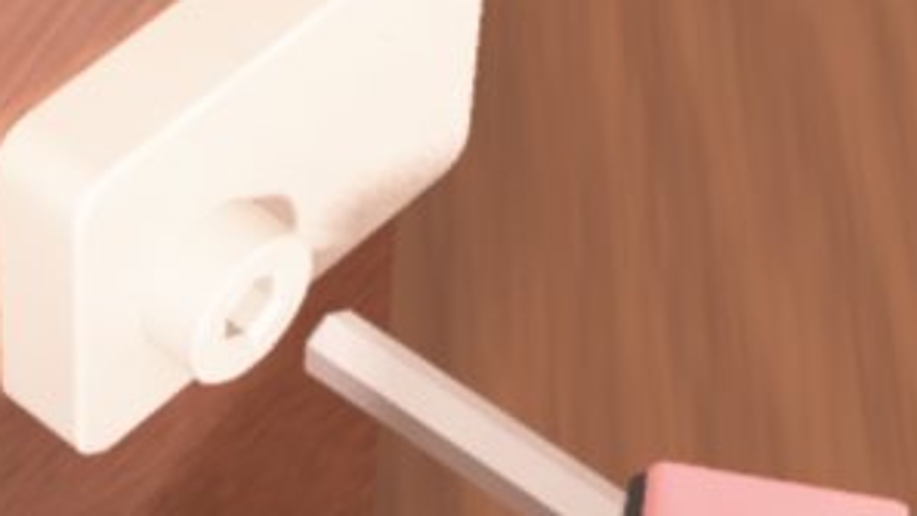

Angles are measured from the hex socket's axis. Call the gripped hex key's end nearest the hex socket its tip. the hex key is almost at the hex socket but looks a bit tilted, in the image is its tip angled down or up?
its tip is angled down.
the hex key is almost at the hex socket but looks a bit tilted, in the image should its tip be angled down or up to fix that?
its tip should be angled up.
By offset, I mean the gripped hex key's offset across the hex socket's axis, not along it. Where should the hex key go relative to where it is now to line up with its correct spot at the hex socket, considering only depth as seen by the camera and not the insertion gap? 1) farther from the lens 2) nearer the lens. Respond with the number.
2
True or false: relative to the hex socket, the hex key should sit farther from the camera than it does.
False
